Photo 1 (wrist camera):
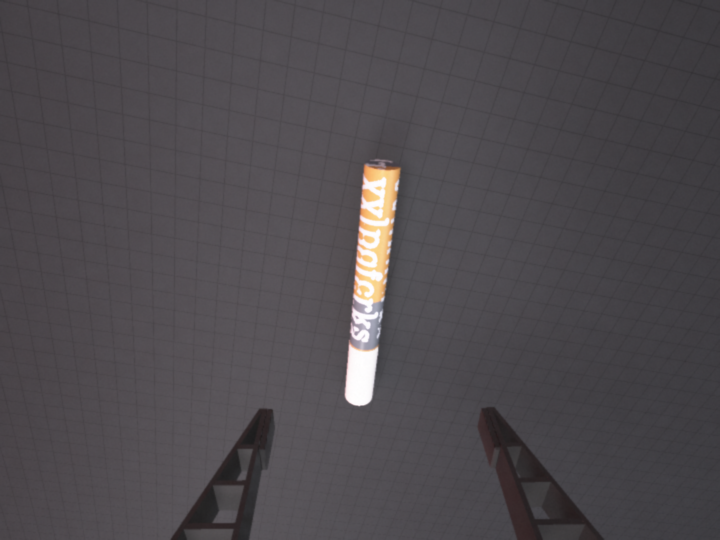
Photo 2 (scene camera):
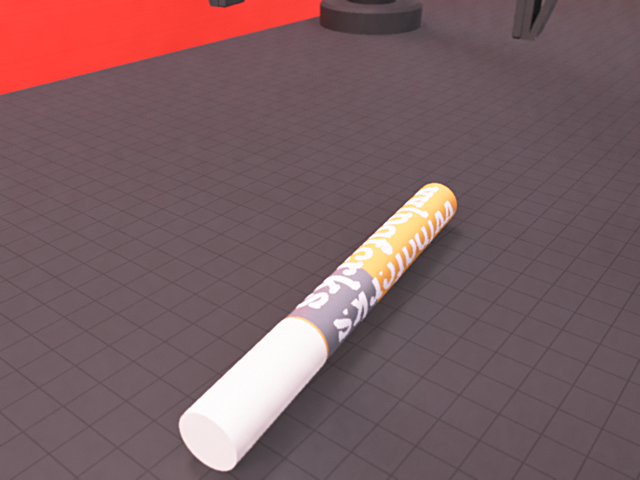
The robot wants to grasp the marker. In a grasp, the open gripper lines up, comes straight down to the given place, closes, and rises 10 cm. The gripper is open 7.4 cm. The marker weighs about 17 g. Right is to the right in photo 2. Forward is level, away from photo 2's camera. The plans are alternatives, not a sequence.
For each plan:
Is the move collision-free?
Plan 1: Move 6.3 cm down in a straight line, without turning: Yes
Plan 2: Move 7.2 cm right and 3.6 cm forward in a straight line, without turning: Yes
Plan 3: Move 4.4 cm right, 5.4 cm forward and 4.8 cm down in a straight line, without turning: Yes
